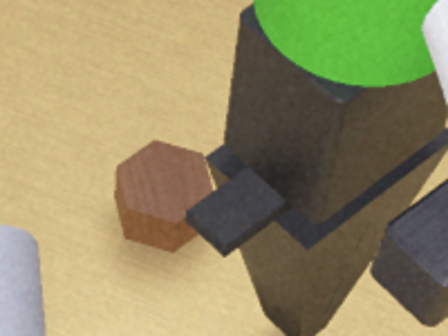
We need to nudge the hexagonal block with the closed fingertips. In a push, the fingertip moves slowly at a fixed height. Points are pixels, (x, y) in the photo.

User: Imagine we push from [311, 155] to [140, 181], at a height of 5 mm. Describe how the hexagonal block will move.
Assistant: It slides, and turns counterclockwise by about 45° (seen from above).
